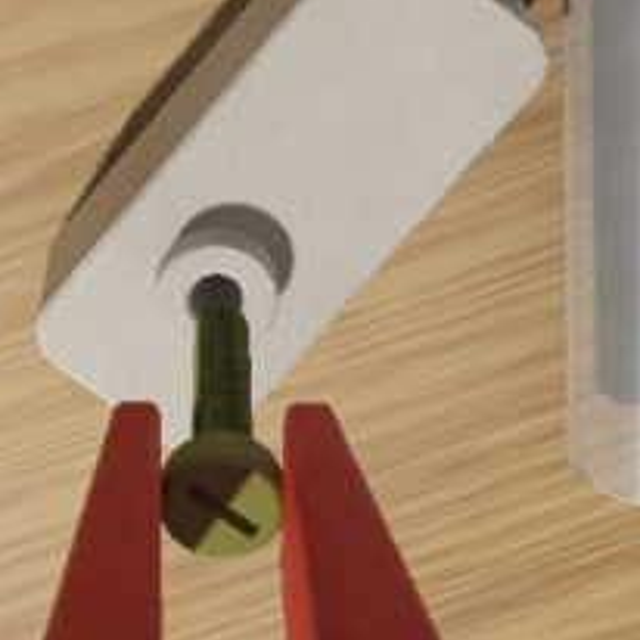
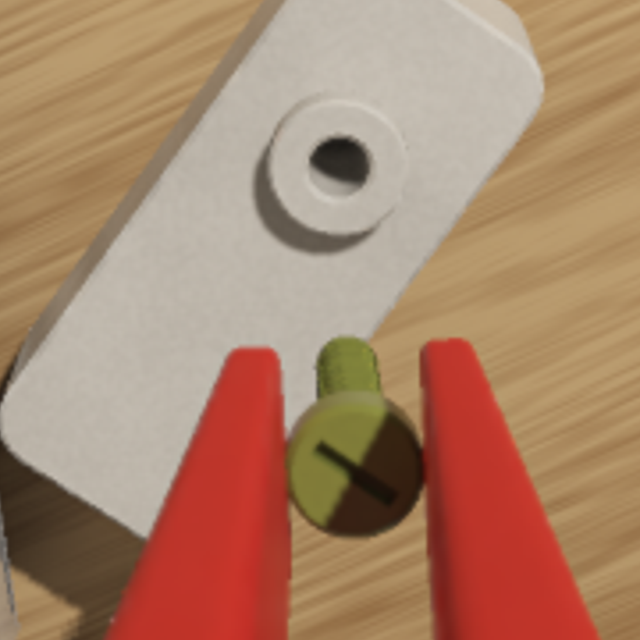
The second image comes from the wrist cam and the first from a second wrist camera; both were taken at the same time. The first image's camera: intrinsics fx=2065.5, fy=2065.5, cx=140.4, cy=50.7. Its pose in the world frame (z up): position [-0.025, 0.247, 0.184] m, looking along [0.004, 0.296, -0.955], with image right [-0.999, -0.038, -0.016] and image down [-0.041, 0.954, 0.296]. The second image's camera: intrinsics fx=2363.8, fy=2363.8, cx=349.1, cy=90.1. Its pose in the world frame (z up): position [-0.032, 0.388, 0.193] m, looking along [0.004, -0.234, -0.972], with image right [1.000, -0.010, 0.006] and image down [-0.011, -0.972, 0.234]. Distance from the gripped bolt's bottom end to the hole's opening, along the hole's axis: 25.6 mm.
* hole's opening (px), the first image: [216, 300]
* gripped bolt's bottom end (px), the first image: [221, 328]
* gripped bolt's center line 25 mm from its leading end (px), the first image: [222, 492]
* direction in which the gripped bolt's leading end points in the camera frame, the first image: [0.04, -0.37, 0.93]
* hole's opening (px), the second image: [338, 169]
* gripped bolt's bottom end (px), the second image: [346, 364]
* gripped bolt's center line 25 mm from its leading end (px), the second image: [354, 462]
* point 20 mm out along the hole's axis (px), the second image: [339, 236]
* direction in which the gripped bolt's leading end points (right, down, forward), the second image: [-0.02, -0.15, 0.99]
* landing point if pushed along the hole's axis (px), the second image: [345, 264]
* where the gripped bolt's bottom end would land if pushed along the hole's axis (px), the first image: [216, 219]

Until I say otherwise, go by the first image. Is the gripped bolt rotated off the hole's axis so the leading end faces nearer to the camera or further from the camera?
nearer

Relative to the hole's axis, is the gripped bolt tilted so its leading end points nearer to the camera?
yes

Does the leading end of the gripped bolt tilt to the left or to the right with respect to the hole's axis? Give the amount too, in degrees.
right, 1°

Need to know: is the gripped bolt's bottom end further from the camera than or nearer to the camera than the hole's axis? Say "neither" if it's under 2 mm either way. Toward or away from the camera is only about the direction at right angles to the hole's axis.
nearer

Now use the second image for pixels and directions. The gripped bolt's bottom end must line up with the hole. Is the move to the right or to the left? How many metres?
left, 0.0005 m

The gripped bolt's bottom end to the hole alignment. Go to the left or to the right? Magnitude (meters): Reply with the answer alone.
left, 0.0005 m

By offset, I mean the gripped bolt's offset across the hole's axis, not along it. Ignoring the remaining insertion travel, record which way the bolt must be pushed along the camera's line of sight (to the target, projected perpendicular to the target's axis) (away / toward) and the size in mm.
Toward, 8.8 mm

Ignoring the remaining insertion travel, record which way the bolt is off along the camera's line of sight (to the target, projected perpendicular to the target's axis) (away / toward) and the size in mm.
Away, 8.8 mm
